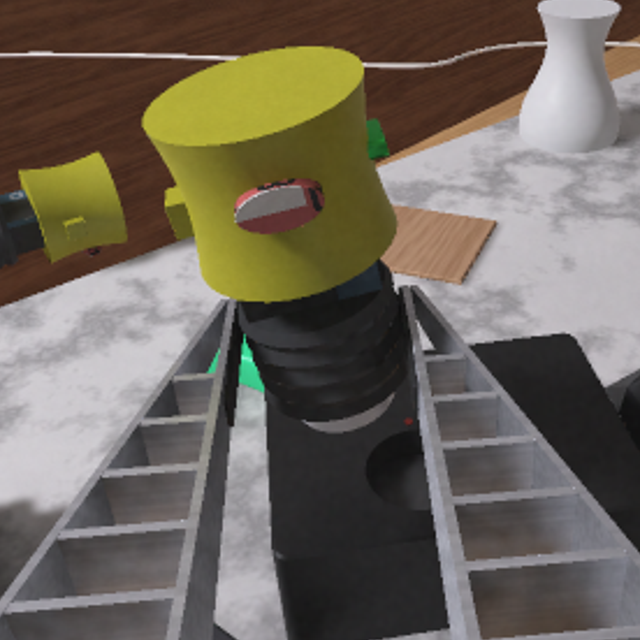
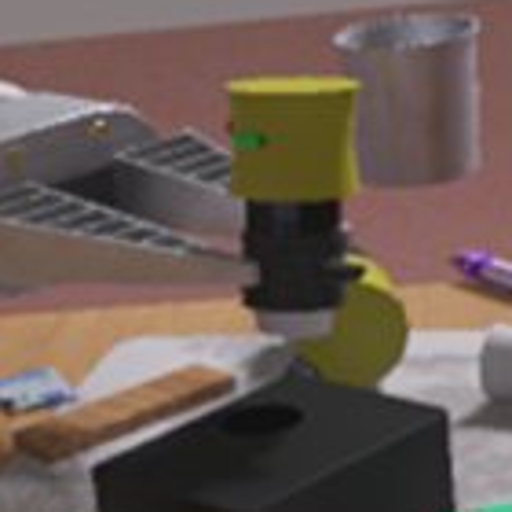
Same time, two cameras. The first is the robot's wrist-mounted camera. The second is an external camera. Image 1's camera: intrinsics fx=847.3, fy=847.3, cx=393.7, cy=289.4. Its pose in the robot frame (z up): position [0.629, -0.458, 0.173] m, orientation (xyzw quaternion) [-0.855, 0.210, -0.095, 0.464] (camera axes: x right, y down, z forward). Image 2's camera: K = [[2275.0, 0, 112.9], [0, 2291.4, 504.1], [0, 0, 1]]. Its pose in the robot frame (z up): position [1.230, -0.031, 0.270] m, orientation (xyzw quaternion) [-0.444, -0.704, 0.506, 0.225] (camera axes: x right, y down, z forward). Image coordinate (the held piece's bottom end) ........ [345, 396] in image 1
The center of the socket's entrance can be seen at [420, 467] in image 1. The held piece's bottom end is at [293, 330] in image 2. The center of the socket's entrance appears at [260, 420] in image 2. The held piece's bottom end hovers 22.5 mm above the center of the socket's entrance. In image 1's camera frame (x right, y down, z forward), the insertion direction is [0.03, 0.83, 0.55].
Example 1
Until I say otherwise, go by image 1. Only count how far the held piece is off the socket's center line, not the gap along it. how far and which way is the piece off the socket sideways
15.6 mm left
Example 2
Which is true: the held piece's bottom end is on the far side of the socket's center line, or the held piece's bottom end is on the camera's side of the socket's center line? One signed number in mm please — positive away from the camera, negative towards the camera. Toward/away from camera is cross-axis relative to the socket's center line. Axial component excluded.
-0.1
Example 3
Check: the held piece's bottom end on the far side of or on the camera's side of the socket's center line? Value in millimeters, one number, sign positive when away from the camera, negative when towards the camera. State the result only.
-0.1
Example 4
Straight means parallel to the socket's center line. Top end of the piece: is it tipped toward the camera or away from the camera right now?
toward
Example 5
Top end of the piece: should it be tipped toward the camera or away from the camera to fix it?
away
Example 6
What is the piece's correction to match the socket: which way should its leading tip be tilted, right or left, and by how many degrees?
Left, 9 degrees
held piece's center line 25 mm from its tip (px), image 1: [317, 304]
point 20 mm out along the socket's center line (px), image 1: [419, 400]
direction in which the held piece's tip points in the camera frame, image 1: [0.19, 0.80, 0.58]
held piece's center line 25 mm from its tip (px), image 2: [293, 244]
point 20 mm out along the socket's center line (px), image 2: [253, 354]
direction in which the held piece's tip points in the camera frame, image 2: [0.03, 0.96, 0.28]
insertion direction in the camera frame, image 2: [0.13, 0.91, 0.39]
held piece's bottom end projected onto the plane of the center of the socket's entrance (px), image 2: [301, 403]
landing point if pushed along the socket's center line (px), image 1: [352, 471]
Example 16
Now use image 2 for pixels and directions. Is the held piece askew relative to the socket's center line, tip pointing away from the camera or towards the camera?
towards
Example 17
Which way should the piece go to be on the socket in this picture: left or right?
left
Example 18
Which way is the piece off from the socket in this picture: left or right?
right
